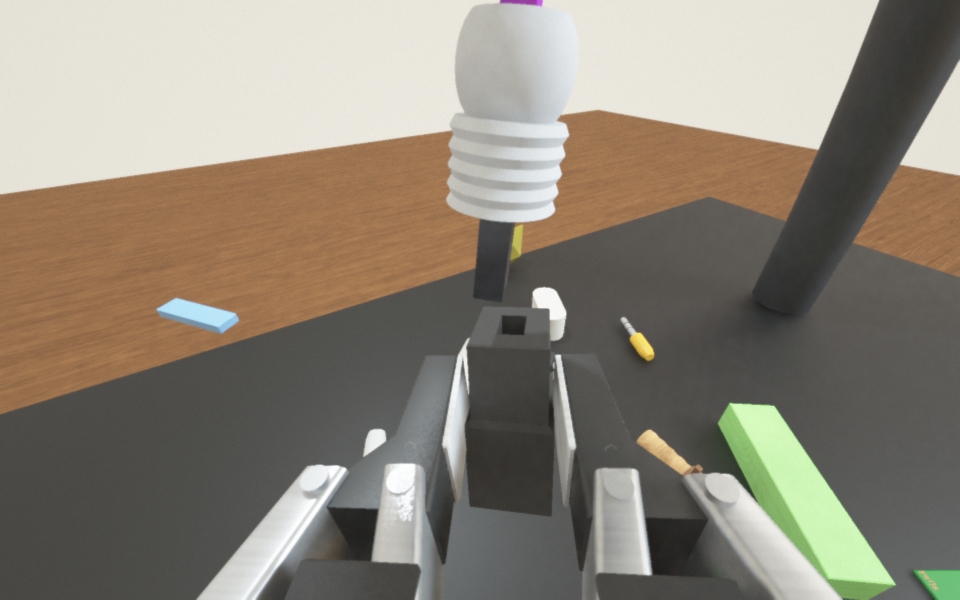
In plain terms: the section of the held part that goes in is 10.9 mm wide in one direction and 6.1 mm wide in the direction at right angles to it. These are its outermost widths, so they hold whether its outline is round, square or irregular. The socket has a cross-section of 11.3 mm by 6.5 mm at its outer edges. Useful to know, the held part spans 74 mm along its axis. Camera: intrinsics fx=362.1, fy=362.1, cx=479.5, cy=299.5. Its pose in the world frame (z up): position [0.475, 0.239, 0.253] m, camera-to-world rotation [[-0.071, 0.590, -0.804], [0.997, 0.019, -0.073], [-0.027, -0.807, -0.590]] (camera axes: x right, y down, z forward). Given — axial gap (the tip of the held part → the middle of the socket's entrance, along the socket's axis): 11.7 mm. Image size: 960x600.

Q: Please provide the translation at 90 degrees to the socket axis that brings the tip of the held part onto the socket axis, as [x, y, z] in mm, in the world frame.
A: [-6.5, 4.5, -1.6]
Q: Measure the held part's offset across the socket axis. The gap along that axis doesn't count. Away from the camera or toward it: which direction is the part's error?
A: Toward the camera.
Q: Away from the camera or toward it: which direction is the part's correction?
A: Away from the camera.
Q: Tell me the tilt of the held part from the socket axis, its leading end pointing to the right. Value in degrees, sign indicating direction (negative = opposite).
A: -8
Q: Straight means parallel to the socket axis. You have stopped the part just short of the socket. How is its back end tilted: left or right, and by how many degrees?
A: Right, 8°
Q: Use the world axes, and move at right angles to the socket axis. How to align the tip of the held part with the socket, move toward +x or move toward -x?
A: -x
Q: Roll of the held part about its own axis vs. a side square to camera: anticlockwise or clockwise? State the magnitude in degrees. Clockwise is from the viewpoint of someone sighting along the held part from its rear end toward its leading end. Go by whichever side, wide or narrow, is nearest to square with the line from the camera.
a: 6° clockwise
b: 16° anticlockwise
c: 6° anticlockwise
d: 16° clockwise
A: a
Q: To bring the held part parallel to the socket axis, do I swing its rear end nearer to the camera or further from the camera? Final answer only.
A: Further
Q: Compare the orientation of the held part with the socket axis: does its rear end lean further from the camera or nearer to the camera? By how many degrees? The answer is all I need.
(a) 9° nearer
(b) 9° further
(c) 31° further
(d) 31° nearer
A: a
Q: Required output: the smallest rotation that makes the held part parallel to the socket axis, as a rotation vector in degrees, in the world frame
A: [8, -9, 2]
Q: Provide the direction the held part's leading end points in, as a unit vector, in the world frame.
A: [0.11, -0.10, -0.99]
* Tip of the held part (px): [491, 289]
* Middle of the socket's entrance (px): [512, 324]
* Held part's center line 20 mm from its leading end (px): [501, 198]
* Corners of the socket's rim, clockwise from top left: [501, 315], [526, 315], [523, 334], [496, 333]
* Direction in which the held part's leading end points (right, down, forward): [-0.08, 0.86, 0.50]
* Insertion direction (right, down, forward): [0.04, 0.93, 0.35]
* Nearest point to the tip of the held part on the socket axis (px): [511, 279]
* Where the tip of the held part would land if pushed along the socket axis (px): [492, 336]
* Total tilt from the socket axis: 12°
